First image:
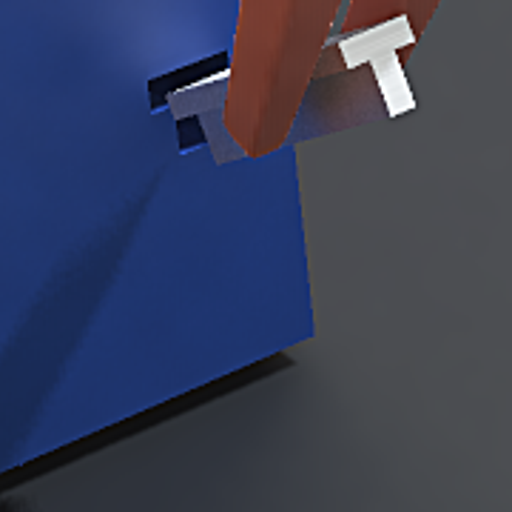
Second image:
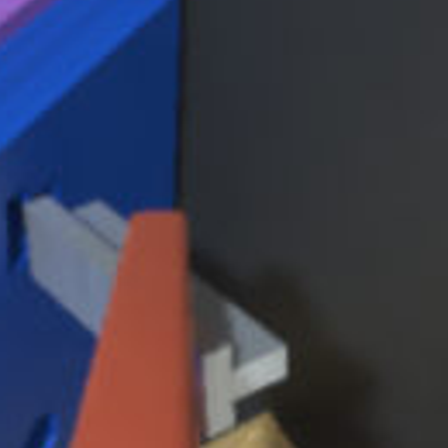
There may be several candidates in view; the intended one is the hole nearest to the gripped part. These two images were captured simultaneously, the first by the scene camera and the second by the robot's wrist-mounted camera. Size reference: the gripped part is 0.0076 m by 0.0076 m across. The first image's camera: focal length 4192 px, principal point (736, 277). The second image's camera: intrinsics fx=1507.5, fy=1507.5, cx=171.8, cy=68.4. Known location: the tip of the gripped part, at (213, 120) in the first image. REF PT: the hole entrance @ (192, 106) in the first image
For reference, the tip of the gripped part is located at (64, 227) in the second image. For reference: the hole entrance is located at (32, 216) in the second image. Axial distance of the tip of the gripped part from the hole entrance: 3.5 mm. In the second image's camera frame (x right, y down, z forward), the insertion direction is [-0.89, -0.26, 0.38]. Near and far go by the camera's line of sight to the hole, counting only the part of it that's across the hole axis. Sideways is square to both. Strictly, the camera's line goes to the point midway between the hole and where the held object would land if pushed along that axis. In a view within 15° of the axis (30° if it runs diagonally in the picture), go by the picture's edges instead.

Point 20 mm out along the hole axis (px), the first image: (314, 186)
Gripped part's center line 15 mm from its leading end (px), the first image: (302, 94)
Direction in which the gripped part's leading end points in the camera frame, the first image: [-0.63, 0.13, 0.77]
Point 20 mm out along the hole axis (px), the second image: (225, 284)
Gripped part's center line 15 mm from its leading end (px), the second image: (152, 300)
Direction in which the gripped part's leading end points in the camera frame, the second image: [-0.55, -0.33, 0.77]
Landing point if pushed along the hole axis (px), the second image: (32, 216)
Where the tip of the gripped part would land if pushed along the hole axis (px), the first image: (192, 107)
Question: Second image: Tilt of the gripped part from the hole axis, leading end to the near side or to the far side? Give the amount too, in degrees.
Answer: 26.9° to the far side
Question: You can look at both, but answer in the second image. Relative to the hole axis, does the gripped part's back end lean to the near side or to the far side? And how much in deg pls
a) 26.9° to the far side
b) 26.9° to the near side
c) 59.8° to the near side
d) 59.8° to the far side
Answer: b
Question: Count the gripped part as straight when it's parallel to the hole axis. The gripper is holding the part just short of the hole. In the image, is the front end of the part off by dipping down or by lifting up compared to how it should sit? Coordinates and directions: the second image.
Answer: up
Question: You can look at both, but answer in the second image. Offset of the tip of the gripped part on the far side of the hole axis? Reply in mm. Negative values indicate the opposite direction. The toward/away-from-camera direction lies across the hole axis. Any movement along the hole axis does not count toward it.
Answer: 0.1
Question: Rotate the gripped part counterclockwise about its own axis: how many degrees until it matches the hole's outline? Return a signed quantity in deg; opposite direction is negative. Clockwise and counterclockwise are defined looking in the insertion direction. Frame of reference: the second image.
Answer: 1.1
